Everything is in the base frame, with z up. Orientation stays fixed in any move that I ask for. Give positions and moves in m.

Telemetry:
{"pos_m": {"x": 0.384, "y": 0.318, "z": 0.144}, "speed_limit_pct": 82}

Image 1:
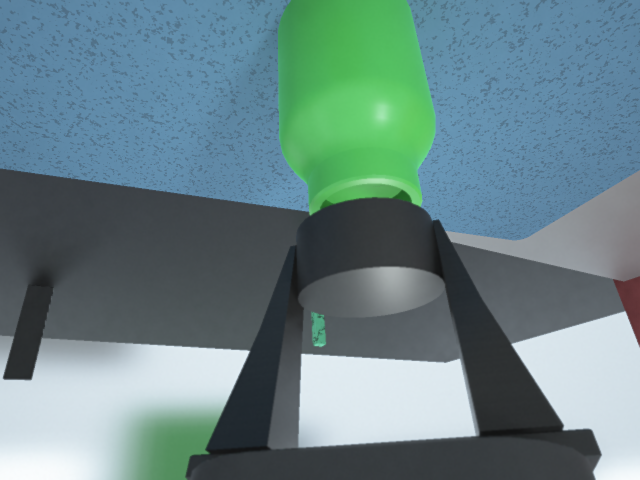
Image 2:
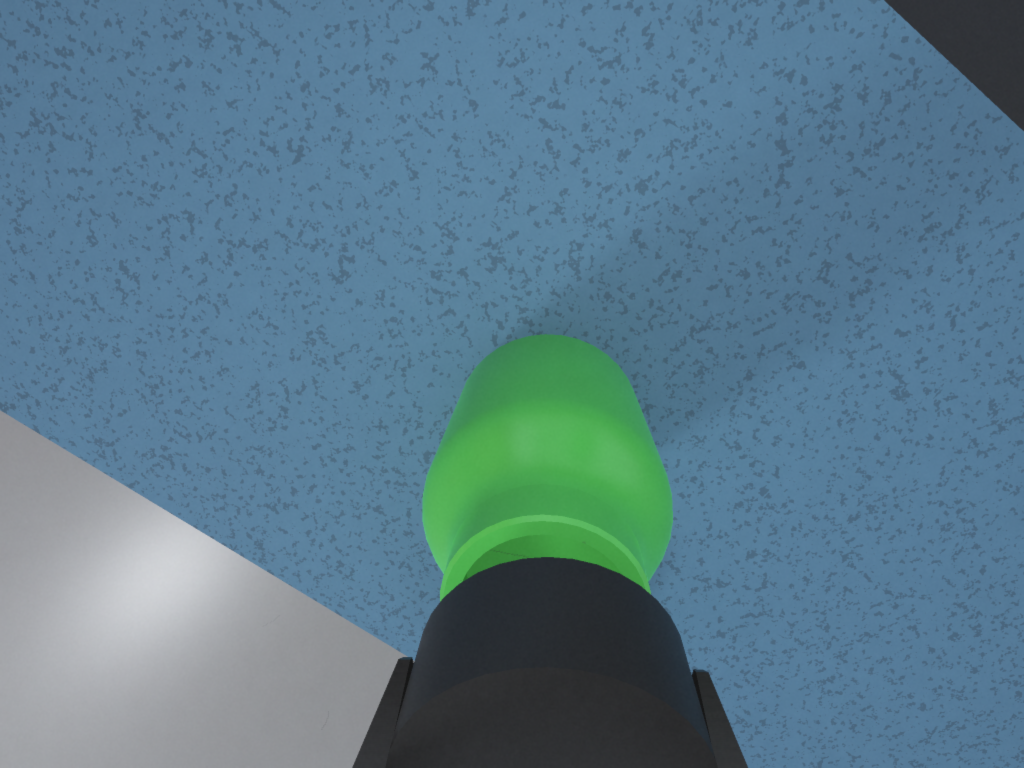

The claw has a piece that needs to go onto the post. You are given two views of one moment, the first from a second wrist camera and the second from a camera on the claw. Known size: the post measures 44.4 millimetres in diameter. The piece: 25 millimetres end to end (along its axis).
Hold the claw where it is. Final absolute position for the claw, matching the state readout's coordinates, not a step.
{"x": 0.384, "y": 0.318, "z": 0.144}
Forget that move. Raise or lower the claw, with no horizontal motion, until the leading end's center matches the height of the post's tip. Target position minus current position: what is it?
{"x": 0.000, "y": 0.000, "z": -0.012}
